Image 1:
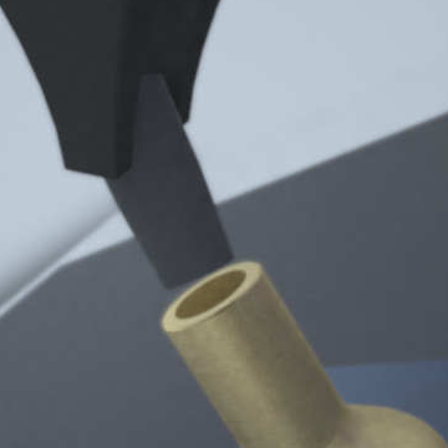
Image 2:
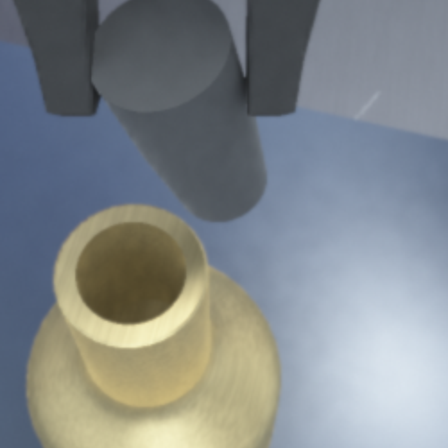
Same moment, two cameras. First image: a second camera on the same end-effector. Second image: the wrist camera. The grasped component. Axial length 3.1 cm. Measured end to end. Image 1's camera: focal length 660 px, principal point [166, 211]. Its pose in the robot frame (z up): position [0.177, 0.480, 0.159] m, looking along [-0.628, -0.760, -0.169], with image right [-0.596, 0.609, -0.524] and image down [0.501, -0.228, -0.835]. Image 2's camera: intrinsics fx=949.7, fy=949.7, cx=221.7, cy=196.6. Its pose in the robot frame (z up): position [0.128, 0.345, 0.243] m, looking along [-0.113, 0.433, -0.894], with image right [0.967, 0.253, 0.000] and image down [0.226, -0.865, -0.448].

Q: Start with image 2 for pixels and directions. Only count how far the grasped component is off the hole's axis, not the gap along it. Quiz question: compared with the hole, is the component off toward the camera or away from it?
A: Away from it
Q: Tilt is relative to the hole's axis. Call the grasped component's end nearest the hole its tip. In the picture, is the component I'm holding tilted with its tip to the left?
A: No
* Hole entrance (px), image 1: [210, 293]
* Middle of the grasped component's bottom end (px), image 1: [199, 273]
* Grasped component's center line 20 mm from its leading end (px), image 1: [146, 158]
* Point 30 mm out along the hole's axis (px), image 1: [122, 154]
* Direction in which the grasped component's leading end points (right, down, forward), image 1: [0.42, 0.91, -0.01]
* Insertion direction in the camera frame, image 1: [0.52, 0.83, 0.17]
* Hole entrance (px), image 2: [131, 272]
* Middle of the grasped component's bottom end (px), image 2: [222, 180]
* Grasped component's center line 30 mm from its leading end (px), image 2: [160, 52]
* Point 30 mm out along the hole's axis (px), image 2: [107, 167]
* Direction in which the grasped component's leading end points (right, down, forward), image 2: [0.22, 0.44, 0.87]
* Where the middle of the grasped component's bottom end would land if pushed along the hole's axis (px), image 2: [222, 209]
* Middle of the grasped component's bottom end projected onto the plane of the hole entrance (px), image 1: [227, 318]
